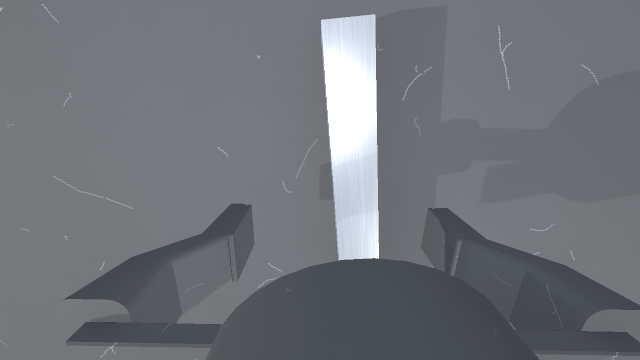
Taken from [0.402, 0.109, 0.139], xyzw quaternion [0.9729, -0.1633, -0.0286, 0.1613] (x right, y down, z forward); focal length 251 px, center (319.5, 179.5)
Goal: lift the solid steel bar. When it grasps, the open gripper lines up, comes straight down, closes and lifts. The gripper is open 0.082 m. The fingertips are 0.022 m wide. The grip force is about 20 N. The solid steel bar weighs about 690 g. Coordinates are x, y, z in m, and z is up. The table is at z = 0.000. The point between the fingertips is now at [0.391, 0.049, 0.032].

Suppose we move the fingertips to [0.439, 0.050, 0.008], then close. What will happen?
A finger hits the solid steel bar on the way in.

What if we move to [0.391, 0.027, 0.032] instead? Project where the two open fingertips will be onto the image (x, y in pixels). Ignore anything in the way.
[270, 260] and [432, 264]

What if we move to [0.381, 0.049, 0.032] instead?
[234, 230] and [403, 234]

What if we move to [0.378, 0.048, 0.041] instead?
[221, 246] and [403, 249]

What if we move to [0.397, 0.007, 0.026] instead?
[297, 281] and [445, 284]
